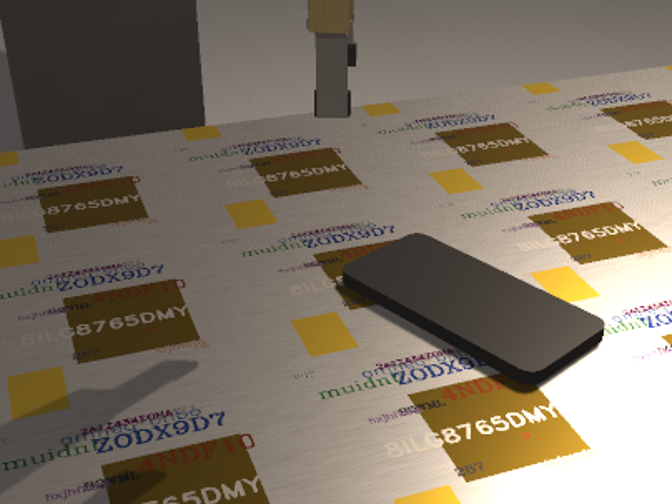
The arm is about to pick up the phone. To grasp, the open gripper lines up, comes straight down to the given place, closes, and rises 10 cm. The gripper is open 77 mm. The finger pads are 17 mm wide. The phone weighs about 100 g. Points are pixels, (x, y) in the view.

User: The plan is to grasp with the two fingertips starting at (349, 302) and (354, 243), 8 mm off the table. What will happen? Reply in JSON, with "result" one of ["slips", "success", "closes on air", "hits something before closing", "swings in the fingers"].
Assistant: {"result": "slips"}
